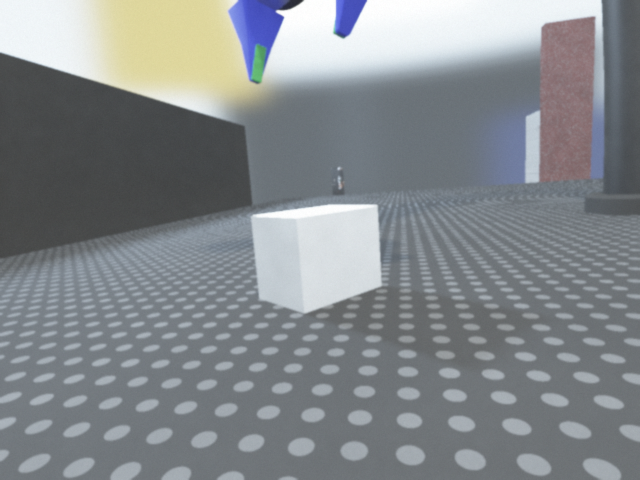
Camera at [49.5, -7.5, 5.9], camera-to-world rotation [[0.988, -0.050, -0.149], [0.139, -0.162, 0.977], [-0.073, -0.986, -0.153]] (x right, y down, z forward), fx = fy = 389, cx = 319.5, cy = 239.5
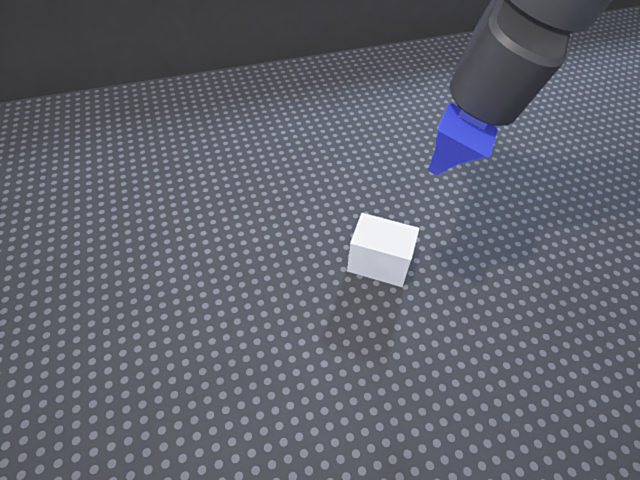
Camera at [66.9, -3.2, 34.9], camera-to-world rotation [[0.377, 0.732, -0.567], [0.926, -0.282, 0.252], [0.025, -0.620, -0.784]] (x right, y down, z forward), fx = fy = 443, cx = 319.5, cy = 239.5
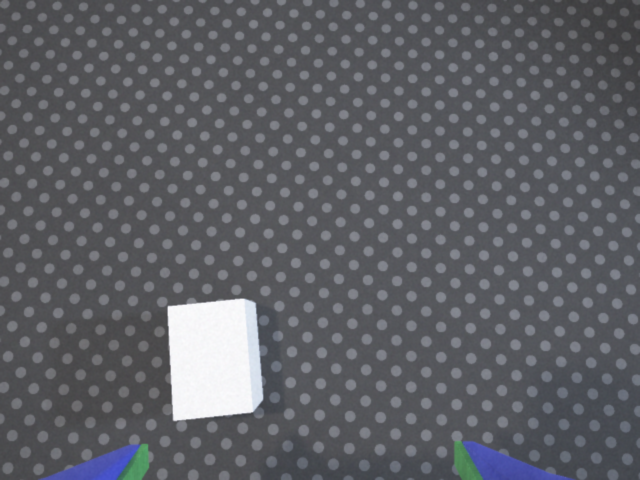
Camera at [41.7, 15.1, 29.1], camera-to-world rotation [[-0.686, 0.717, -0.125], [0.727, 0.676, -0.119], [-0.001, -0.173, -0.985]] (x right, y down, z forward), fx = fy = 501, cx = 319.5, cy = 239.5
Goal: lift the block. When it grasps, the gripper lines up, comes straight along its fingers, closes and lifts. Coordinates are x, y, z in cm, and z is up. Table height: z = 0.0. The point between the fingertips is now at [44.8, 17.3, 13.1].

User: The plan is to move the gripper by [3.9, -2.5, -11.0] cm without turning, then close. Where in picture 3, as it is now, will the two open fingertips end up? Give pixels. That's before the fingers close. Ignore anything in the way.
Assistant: [131, 424] and [310, 422]

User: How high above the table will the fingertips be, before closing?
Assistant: 2.1 cm

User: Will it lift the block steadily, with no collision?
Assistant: No.

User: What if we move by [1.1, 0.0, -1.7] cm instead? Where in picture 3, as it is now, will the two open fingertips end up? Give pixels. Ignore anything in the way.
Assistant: [142, 467] and [419, 464]
